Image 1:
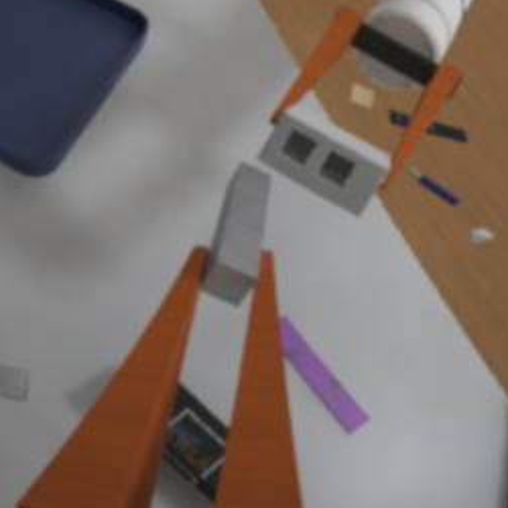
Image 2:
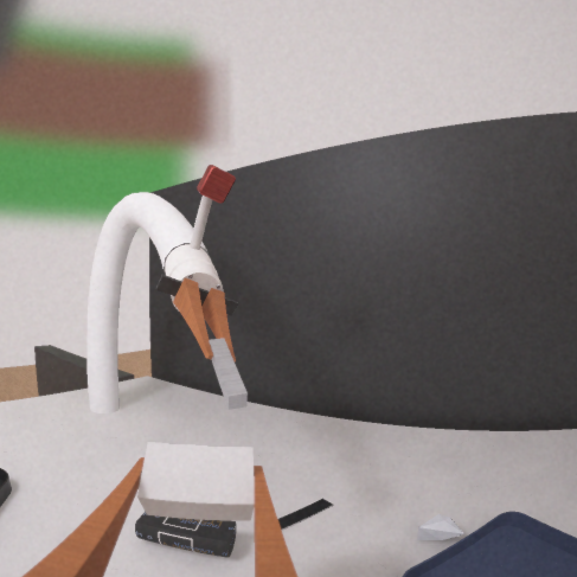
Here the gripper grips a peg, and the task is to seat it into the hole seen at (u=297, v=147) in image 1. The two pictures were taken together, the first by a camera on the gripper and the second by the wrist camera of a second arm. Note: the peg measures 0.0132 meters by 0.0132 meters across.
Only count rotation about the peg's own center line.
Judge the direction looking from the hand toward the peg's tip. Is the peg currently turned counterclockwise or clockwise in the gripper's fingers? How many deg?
Clockwise, 27°
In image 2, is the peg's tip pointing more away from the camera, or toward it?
Toward
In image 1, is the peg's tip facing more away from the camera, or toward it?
Away
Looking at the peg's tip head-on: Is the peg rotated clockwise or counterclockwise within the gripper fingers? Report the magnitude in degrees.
Counterclockwise, 27°
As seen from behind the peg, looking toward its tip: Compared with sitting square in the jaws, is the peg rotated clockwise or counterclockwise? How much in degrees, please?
Clockwise, 27°
